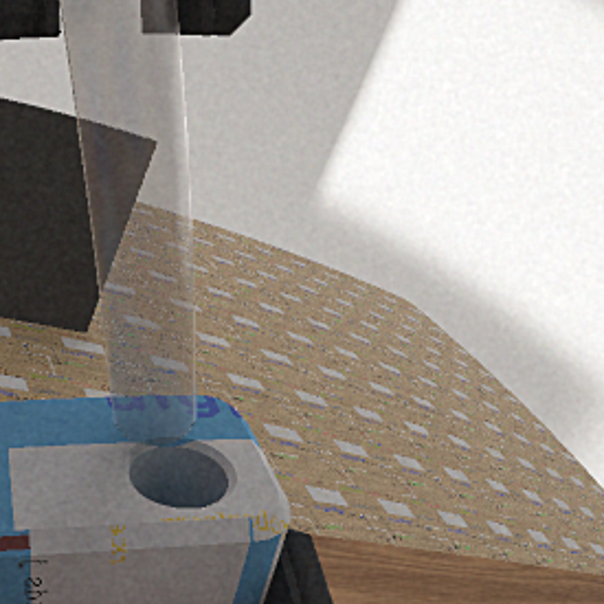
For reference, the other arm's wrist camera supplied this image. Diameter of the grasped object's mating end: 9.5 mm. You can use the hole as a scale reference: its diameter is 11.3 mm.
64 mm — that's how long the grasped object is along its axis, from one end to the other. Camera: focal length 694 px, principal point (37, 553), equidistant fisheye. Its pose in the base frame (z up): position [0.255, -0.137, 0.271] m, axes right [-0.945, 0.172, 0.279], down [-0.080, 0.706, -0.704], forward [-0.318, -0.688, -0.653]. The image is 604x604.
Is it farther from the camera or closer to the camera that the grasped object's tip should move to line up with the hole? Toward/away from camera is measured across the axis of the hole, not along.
Closer
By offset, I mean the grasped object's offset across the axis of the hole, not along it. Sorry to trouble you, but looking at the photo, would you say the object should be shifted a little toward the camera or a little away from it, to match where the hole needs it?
toward
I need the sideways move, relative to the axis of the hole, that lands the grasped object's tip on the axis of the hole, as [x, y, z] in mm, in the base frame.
[-1.3, 5.9, 0.5]
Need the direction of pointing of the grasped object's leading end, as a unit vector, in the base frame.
[-0.43, -0.03, -0.90]
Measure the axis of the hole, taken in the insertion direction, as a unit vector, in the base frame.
[-0.29, 0.02, -0.96]
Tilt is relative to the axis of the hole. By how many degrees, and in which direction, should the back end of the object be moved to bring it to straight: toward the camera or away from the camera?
6°, away from the camera
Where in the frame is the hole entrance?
(179, 470)
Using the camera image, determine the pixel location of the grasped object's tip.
(154, 421)
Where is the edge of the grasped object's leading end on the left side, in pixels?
(118, 420)
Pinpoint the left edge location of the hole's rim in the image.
(129, 463)
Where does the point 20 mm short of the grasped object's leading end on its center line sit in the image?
(144, 263)
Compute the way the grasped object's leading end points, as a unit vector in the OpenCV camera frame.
[0.15, 0.64, 0.75]
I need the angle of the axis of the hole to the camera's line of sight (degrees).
53
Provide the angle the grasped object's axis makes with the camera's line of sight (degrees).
51
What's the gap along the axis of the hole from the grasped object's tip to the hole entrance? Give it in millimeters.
2.7 mm
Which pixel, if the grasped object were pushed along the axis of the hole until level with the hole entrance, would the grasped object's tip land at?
(152, 440)
